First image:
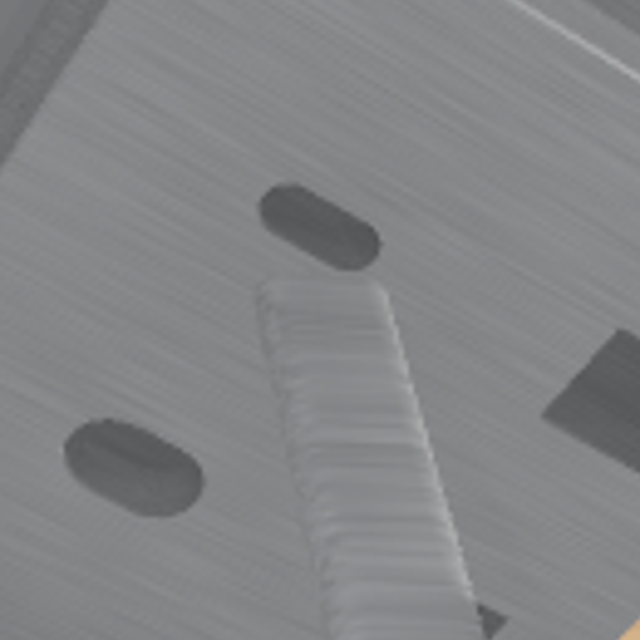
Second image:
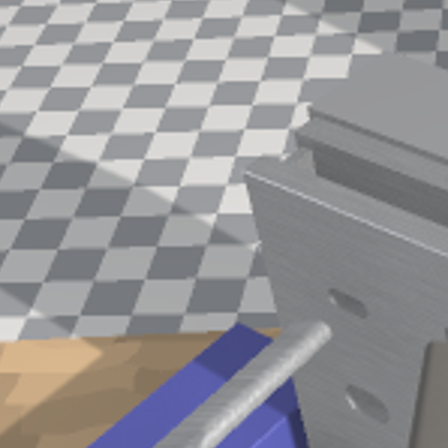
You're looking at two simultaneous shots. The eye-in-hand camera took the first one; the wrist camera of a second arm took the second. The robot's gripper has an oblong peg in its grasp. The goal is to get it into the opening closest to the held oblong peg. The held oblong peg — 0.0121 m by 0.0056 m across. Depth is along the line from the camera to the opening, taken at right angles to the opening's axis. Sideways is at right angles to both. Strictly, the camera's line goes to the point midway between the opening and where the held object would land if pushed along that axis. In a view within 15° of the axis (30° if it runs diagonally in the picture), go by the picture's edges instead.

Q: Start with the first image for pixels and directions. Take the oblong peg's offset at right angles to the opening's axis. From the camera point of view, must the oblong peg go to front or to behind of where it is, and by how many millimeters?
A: To behind, 1.0 mm
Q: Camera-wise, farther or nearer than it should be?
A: Nearer
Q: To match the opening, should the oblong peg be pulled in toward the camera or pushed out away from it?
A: Pushed out
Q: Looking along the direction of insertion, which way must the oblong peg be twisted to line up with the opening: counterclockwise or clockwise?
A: clockwise
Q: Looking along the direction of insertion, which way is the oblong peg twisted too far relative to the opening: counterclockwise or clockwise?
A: counterclockwise
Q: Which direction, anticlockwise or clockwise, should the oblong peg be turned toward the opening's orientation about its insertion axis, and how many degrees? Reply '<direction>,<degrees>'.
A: clockwise,23
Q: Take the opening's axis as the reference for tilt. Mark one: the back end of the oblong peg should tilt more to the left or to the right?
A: left
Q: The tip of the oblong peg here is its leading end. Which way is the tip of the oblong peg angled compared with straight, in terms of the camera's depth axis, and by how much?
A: Away from the camera, 3°
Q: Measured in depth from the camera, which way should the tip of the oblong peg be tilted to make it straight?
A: Toward the camera
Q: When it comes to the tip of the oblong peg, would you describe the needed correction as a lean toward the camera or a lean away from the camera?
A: Toward
